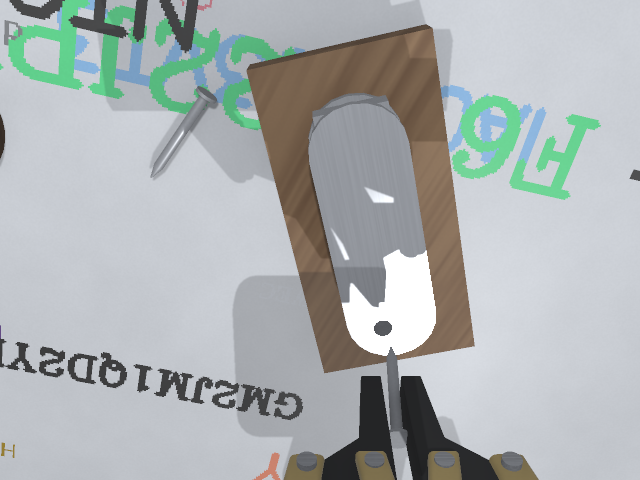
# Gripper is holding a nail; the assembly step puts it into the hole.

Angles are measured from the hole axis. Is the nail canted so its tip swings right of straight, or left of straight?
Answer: Right

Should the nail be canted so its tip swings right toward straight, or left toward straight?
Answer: Left

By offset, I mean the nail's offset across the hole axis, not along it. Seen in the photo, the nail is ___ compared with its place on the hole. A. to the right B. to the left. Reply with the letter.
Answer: A

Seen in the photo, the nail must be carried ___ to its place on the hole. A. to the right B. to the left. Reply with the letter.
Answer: B

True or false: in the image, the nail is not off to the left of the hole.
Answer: True

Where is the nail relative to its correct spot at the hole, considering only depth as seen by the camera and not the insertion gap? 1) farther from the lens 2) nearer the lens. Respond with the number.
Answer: 2

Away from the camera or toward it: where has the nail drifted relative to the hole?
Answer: Toward it

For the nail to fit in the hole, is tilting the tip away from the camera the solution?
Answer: Yes

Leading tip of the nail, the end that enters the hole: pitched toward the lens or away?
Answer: Toward the lens

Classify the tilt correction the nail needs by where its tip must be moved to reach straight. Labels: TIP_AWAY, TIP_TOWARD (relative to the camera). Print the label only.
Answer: TIP_AWAY
